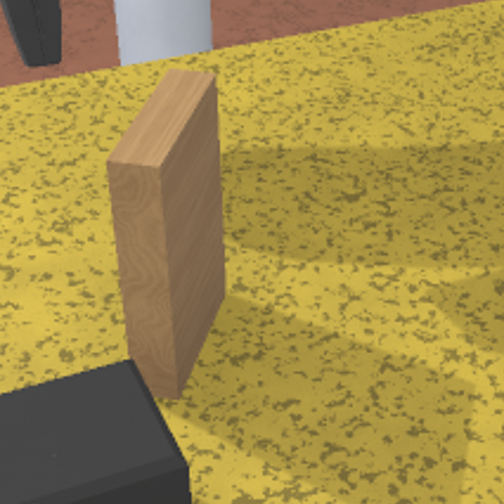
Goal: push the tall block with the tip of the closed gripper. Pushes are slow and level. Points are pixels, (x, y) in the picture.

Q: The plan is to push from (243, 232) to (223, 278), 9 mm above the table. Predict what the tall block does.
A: It slides along with almost no turn.
